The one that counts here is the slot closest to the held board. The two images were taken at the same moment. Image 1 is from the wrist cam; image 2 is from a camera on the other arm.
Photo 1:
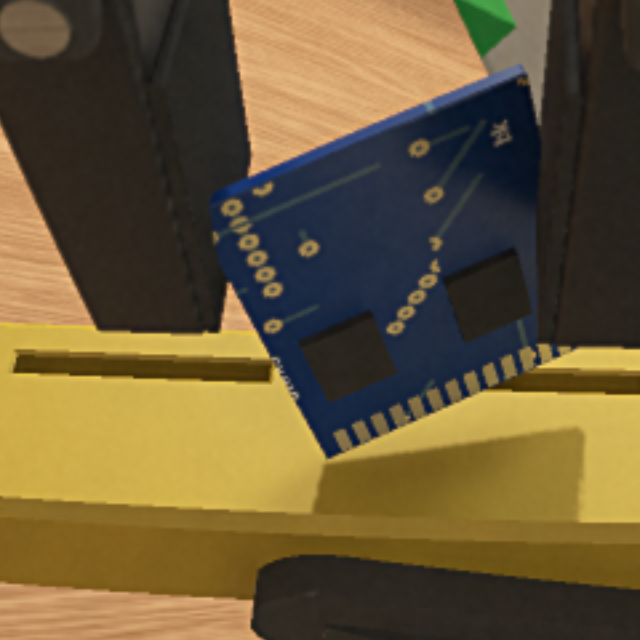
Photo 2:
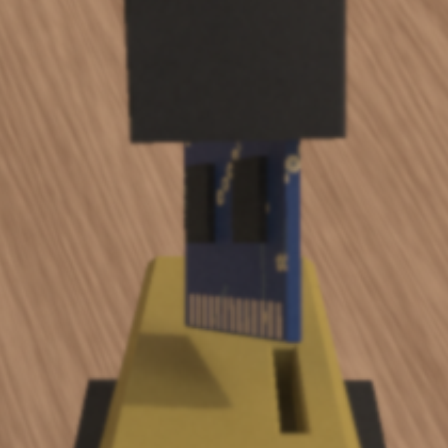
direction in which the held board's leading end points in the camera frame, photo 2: [0.01, 1.00, 0.04]

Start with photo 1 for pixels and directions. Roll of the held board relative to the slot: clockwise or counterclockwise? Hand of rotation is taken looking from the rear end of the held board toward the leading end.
counterclockwise
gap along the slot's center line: 4 mm

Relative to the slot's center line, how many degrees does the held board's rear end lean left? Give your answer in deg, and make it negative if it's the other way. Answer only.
12

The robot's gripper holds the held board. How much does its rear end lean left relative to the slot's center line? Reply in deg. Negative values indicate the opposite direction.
12
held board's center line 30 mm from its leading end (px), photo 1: (381, 201)
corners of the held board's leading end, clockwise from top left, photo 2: (184, 327), (197, 326), (301, 343), (287, 343)
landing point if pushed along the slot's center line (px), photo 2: (238, 368)
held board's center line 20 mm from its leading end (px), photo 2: (236, 150)
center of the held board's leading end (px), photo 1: (453, 398)

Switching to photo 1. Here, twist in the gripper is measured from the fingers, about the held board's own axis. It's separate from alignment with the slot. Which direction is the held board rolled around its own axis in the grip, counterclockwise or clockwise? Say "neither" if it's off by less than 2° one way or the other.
counterclockwise

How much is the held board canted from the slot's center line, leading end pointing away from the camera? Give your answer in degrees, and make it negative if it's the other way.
1
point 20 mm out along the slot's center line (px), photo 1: (520, 257)
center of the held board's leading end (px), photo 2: (238, 334)
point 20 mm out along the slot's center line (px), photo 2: (290, 198)
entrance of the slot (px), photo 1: (509, 379)
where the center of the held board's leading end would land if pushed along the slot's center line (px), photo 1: (453, 418)

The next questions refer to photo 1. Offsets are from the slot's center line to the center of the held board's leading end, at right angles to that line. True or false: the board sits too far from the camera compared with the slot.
False

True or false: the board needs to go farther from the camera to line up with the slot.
True
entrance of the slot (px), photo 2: (287, 384)

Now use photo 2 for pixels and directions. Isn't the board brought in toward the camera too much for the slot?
No

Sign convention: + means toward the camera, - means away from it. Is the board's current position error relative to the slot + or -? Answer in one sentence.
The error is -.
